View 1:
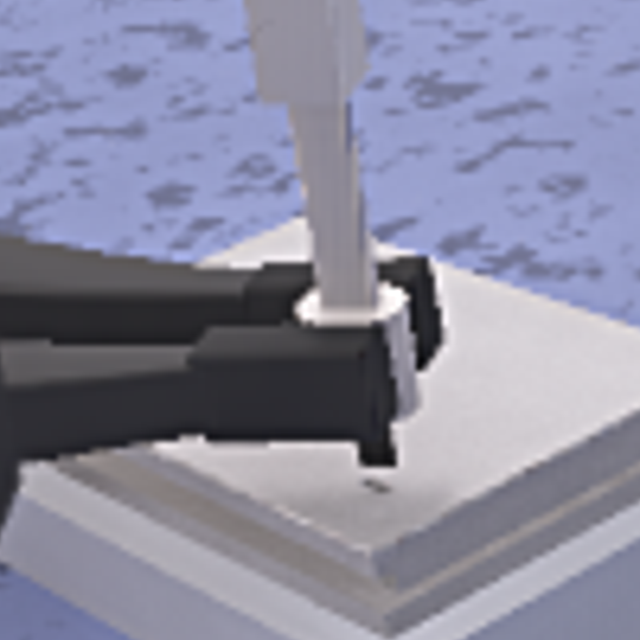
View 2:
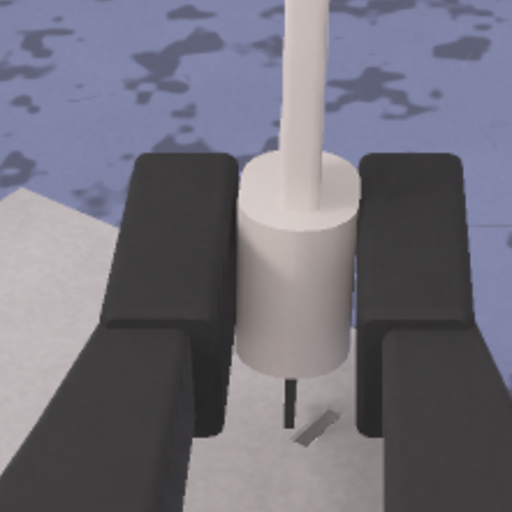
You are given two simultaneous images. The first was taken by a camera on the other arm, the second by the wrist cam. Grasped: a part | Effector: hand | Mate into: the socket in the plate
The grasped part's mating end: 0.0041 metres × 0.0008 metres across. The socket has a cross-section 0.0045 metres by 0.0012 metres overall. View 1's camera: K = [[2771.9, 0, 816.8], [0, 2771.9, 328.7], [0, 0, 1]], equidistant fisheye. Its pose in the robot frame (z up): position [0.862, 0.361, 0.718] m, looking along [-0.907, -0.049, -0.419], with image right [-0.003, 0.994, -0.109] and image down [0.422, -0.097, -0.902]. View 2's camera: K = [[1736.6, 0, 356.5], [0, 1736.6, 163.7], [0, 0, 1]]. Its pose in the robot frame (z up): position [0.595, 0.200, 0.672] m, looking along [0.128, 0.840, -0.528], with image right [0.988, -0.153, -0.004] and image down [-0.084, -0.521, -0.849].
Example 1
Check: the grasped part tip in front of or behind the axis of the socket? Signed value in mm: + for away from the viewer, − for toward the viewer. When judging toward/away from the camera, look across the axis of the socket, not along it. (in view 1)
+1.9
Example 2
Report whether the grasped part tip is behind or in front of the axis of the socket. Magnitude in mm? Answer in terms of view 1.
Behind, 1.9 mm
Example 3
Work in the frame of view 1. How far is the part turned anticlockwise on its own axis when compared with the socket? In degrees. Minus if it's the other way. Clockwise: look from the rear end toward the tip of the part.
+34
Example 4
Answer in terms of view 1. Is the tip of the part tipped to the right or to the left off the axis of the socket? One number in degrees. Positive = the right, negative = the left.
-1
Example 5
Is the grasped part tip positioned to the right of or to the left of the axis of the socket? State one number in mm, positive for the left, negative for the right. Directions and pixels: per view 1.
-0.8
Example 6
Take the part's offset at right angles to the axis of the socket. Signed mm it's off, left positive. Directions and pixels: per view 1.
-0.8 mm
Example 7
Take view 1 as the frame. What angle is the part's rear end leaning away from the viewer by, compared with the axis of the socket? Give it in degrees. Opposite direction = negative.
-4
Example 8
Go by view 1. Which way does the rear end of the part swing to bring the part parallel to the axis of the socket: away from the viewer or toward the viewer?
Away
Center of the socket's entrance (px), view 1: (375, 483)
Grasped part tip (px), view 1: (379, 464)
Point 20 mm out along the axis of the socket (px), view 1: (341, 311)
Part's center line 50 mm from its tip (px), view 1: (305, 25)
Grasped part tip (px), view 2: (289, 412)
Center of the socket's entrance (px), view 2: (317, 425)
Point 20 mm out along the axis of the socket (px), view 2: (313, 201)
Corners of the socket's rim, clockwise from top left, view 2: (293, 438), (328, 406), (341, 412), (306, 444)
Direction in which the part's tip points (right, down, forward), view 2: [-0.05, 0.87, 0.49]
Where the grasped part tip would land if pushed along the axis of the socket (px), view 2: (290, 425)
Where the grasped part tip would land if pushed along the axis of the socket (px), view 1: (381, 474)
